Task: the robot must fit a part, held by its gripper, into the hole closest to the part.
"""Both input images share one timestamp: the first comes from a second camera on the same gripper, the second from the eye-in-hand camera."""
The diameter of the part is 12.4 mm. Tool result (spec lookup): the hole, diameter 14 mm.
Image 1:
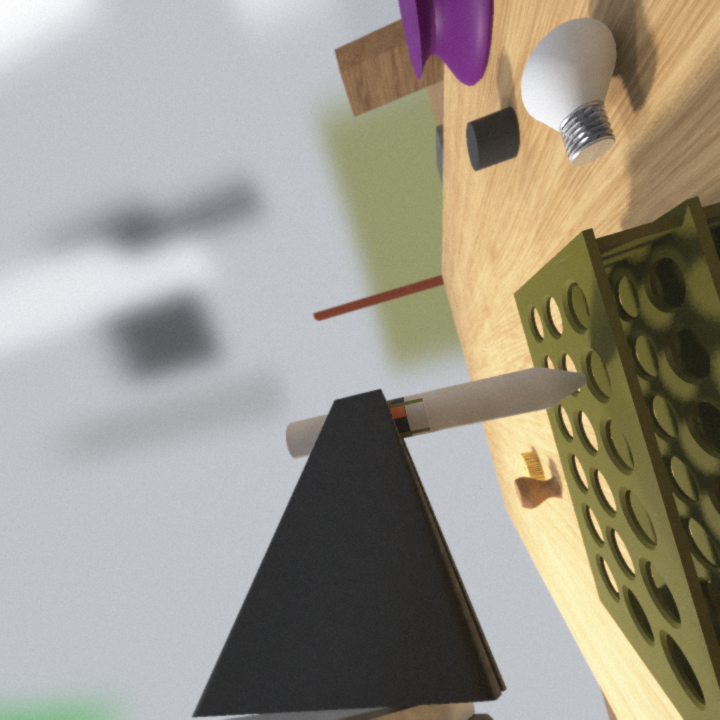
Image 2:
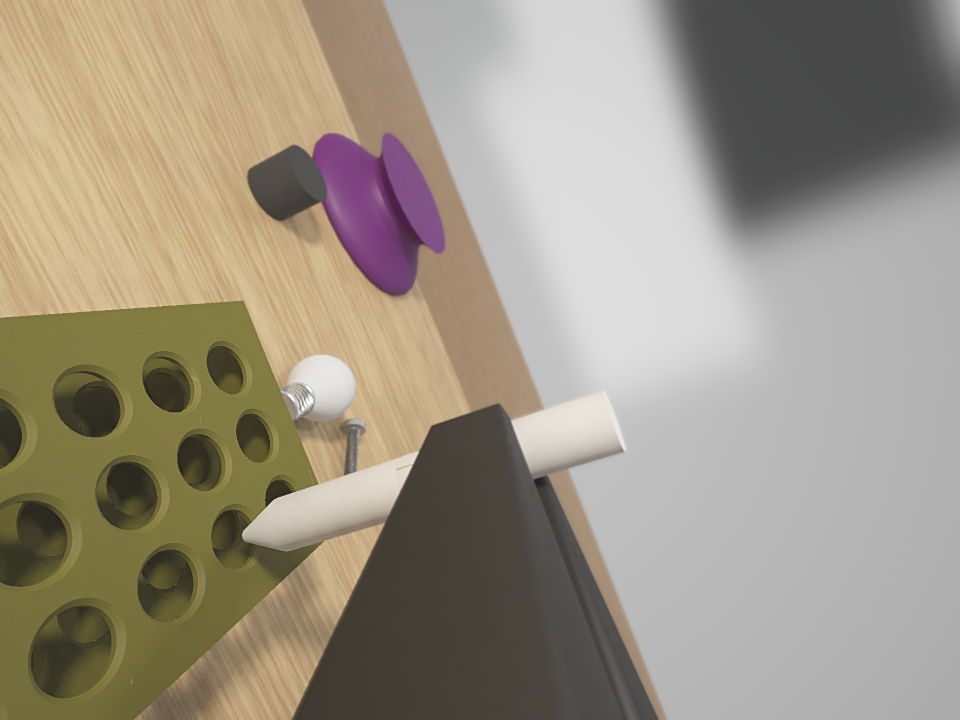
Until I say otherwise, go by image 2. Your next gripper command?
It's lined up and straight, so push it straight in.
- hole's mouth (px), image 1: [594, 375]
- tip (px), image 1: [584, 378]
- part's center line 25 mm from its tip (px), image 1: [493, 398]
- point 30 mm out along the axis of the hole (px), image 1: [485, 399]
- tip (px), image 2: [247, 535]
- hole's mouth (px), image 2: [238, 537]
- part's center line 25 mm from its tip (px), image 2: [334, 508]
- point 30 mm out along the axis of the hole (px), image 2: [342, 505]
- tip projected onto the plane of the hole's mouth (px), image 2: [237, 538]
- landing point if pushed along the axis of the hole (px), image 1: [595, 376]
